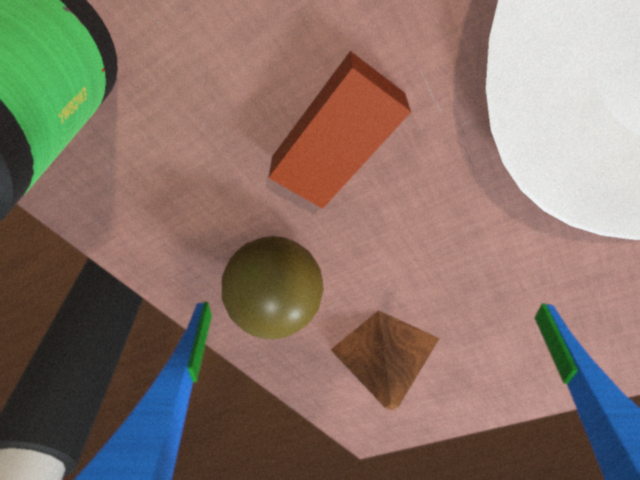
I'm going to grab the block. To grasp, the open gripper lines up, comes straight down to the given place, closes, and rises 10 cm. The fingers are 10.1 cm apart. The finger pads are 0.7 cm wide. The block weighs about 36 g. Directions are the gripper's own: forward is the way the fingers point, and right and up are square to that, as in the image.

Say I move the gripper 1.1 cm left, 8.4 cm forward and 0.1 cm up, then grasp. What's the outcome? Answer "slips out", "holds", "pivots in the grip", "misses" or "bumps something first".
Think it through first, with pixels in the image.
Open fingertips: (221, 159) and (445, 160)
Their height above the table: 2.3 cm
Way in: clear.
Between the pads: nothing. They close 0.4 cm short of it.
Answer: misses
